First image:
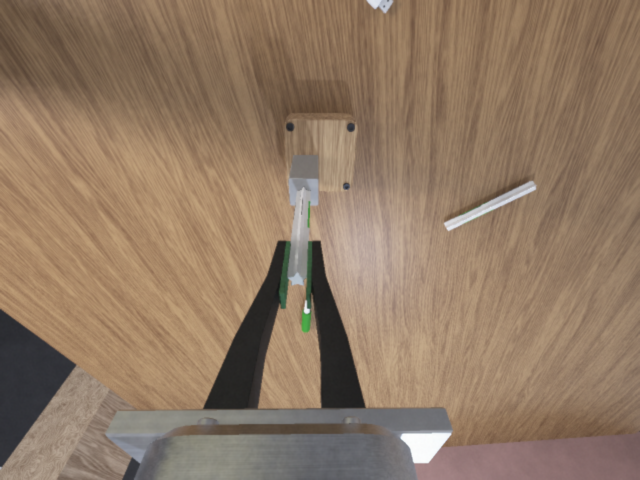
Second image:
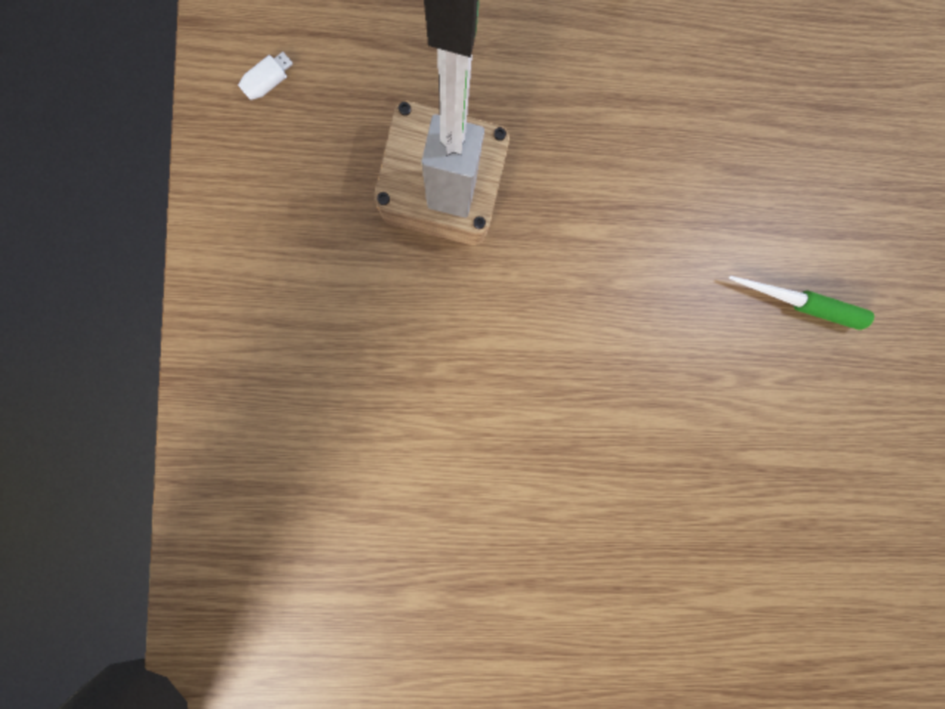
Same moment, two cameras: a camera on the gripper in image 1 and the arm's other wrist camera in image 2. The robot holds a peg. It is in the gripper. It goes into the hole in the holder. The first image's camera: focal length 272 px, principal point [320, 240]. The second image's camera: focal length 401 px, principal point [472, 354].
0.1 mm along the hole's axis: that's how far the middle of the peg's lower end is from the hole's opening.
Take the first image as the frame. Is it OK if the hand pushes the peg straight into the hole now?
Yes. It's lined up and straight, so push it straight in.
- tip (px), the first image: [303, 192]
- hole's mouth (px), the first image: [303, 192]
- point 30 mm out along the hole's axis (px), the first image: [302, 214]
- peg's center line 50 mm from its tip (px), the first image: [300, 233]
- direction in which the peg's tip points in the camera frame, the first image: [-0.01, -0.60, 0.80]
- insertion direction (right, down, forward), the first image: [-0.01, -0.60, 0.80]
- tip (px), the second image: [453, 144]
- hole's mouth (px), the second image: [453, 145]
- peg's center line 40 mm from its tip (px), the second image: [455, 74]
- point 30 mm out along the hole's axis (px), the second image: [454, 96]
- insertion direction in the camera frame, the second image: [-0.06, 0.01, 1.00]
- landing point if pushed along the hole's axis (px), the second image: [453, 145]
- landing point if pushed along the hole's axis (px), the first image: [303, 192]
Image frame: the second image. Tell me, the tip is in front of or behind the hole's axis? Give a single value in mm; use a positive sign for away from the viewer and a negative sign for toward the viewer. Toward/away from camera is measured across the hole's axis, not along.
0.0
